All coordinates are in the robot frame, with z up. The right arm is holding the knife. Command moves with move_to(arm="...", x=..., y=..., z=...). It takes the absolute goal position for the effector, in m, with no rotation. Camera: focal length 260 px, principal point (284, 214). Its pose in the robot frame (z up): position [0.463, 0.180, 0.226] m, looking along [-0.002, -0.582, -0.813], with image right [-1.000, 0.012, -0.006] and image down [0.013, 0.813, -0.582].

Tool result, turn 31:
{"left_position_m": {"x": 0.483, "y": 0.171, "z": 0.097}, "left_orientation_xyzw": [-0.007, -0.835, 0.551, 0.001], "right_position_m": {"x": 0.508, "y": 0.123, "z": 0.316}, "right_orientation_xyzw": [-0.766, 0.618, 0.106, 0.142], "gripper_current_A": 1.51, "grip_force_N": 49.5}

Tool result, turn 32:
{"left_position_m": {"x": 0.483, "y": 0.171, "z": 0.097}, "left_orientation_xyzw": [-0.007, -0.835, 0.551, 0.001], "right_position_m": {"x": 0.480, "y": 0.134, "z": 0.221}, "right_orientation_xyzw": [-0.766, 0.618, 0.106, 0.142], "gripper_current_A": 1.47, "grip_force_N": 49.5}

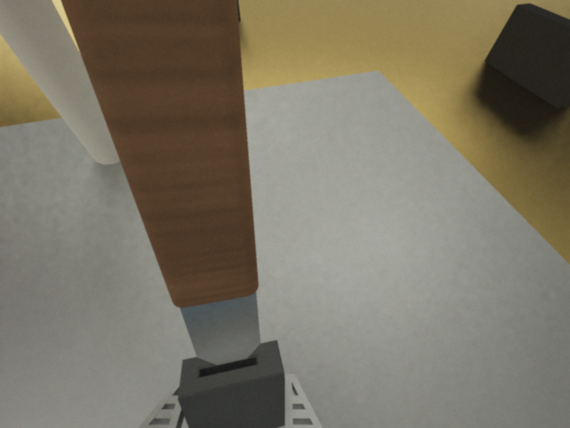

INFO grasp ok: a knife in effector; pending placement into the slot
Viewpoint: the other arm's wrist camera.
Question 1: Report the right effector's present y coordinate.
0.134 m
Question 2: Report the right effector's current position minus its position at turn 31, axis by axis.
{"x": -0.028, "y": 0.011, "z": -0.095}
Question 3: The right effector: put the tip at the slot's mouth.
move_to(arm="right", x=0.483, y=0.135, z=0.210)
